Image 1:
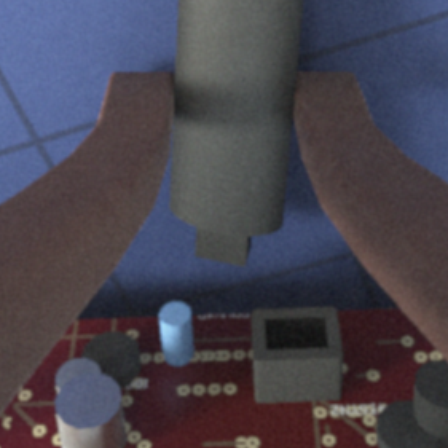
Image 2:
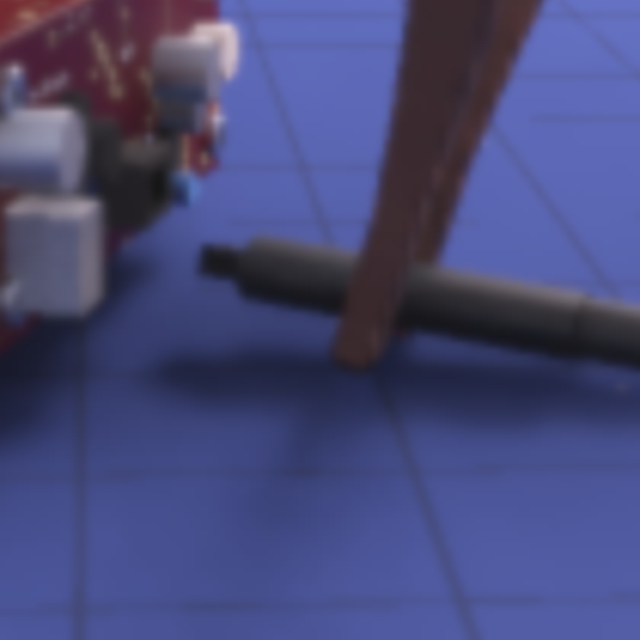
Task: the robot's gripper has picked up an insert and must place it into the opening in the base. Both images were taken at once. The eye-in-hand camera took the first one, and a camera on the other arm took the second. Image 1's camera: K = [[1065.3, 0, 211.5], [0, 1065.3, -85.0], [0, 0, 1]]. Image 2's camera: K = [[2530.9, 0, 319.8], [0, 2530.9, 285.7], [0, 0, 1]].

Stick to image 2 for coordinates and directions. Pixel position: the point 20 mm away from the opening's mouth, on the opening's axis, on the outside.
[337, 199]
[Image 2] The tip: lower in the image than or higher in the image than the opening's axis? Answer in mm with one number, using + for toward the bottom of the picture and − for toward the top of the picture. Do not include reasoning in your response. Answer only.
7.6
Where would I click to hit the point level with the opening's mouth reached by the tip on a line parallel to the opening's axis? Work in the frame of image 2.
[180, 256]
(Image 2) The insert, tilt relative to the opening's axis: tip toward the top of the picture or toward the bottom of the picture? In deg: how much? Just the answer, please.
Up, 6°
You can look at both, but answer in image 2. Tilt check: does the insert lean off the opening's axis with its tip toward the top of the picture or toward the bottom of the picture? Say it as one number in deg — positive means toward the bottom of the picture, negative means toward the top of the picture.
-6
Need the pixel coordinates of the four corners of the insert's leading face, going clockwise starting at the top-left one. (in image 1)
[202, 238], [251, 248], [245, 267], [194, 257]
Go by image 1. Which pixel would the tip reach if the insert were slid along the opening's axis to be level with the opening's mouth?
[224, 271]
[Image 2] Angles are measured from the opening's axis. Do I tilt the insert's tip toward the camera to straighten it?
Yes.
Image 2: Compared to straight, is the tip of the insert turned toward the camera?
No
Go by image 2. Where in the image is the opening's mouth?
[159, 187]
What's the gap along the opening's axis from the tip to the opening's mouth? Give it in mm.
3.2 mm
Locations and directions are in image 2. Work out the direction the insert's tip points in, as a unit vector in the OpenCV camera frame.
[-0.94, -0.18, 0.28]
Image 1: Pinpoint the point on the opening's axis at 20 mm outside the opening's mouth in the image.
[293, 200]
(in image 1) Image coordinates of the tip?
[223, 252]
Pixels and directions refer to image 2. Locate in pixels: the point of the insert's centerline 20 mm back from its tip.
[374, 289]
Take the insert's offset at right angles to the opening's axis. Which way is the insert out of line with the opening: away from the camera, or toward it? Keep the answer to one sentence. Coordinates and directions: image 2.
It is out of line away from the camera.
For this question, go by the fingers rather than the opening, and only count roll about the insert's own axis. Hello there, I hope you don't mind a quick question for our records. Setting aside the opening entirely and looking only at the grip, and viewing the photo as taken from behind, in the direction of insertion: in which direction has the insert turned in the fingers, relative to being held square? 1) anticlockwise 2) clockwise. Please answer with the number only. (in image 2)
2
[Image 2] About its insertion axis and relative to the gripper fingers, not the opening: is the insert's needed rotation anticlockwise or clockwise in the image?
anticlockwise
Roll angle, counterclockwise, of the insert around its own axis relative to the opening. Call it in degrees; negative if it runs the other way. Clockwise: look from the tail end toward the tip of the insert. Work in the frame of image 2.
-14
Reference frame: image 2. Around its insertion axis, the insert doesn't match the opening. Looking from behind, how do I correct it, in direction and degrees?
Counter-clockwise by 14°
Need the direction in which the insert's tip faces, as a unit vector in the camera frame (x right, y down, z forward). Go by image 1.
[-0.05, 0.93, 0.37]
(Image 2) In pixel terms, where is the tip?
[207, 258]
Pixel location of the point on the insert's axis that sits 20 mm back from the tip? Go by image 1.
[232, 115]
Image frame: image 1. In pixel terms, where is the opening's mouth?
[296, 333]
